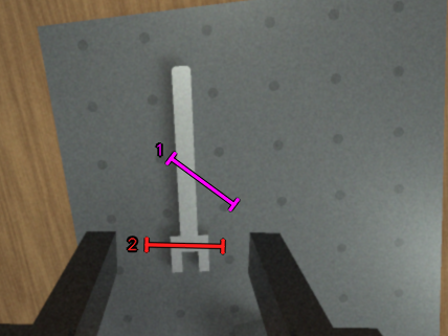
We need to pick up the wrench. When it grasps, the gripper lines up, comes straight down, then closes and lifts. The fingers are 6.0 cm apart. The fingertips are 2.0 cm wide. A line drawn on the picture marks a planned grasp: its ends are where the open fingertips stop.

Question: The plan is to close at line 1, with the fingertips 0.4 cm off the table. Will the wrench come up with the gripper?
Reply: No
